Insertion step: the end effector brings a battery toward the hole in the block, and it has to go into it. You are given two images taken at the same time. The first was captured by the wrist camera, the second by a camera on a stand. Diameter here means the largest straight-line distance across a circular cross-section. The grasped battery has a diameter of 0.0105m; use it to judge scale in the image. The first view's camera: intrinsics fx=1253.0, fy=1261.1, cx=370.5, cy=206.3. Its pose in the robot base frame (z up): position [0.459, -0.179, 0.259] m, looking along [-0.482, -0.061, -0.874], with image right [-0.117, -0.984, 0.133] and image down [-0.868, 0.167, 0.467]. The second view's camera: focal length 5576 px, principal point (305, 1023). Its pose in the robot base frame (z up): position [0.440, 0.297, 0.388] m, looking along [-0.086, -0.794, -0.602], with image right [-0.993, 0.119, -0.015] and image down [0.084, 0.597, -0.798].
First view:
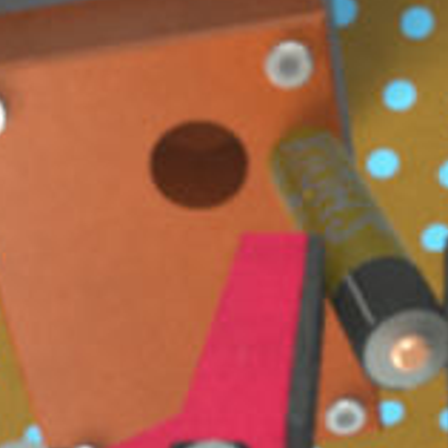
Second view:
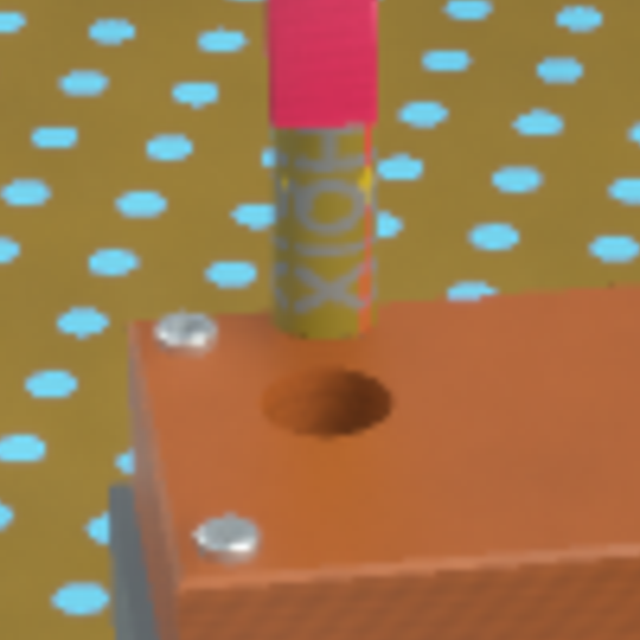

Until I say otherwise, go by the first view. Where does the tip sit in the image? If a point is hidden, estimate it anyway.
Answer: (305, 161)

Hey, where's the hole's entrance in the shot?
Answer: (199, 165)

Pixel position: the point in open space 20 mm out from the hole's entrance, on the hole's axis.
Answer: (201, 241)

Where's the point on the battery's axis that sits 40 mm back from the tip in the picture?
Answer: (397, 328)

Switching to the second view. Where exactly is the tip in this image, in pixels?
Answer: (324, 323)

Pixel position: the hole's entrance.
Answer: (326, 402)

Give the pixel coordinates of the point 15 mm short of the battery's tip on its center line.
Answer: (324, 178)

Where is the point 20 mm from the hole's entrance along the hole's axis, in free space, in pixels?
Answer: (323, 220)

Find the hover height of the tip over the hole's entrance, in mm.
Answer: 0.9 mm

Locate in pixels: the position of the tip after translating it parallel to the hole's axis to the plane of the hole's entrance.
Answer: (324, 331)

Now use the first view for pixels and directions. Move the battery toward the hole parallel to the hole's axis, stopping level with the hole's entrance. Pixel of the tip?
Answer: (304, 158)

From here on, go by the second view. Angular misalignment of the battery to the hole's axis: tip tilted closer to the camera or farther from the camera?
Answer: closer

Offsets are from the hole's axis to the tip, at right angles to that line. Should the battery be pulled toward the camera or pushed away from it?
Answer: pulled

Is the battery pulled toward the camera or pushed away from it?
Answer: pushed
